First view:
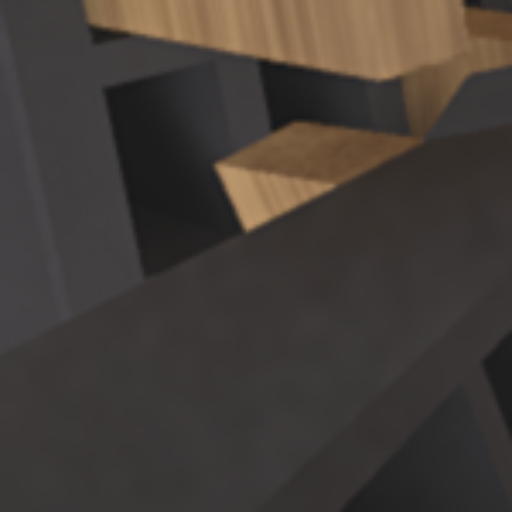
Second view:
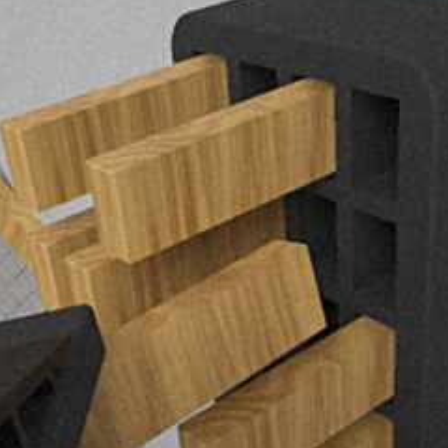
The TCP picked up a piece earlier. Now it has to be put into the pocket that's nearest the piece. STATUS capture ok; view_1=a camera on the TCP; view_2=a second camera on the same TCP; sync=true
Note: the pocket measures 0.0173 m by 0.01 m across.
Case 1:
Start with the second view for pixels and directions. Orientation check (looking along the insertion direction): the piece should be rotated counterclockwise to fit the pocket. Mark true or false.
False
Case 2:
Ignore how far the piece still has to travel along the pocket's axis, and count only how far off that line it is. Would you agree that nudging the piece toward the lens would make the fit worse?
Yes
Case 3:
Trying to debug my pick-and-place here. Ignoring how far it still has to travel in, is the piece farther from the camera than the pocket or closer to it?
Closer
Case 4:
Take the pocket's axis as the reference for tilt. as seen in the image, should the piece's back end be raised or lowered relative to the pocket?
it should be raised.
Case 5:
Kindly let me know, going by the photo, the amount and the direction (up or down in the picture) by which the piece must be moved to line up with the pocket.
Down, 3 mm
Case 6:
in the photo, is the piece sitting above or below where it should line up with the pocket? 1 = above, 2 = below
1
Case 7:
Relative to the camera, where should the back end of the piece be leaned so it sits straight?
Toward the camera
